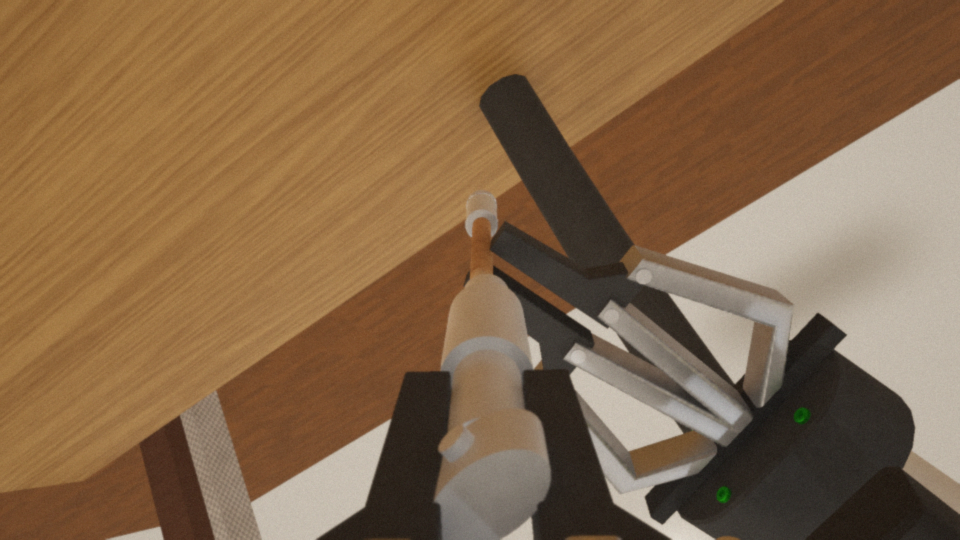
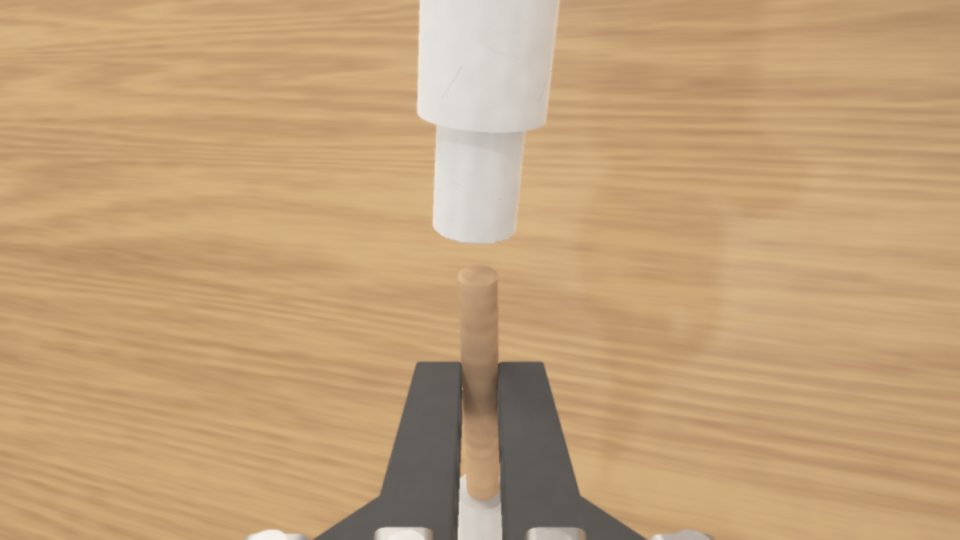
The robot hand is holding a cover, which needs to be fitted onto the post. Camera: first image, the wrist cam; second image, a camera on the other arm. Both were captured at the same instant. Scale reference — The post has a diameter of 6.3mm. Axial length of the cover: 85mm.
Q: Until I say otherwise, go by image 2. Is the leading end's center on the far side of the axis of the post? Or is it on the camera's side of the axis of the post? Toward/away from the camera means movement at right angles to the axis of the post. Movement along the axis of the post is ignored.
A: Camera's side

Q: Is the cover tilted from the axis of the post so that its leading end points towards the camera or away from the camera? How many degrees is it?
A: 4° towards

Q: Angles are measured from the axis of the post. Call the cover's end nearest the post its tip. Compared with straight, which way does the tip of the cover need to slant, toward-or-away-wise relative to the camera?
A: Away from the camera

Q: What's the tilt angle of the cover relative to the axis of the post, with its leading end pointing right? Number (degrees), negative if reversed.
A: -5

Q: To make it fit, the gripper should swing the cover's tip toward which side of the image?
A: Right

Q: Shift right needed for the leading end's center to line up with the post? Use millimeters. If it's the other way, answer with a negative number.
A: 0
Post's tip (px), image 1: [481, 279]
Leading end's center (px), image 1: [486, 296]
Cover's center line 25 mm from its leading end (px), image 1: [486, 330]
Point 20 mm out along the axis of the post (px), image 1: [481, 310]
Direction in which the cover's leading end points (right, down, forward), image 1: [0.01, -0.26, 0.97]
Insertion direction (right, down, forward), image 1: [0.00, -0.36, 0.93]
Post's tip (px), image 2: [477, 272]
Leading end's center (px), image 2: [474, 227]
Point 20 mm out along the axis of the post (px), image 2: [474, 149]
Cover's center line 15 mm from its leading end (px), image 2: [481, 125]
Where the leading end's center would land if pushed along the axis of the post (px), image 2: [475, 278]
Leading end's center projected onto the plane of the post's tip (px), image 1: [485, 283]

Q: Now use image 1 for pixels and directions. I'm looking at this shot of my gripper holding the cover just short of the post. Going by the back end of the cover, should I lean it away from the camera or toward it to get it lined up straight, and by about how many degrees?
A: Away from the camera, 6°

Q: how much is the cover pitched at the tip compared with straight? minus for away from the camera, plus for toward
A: -6°
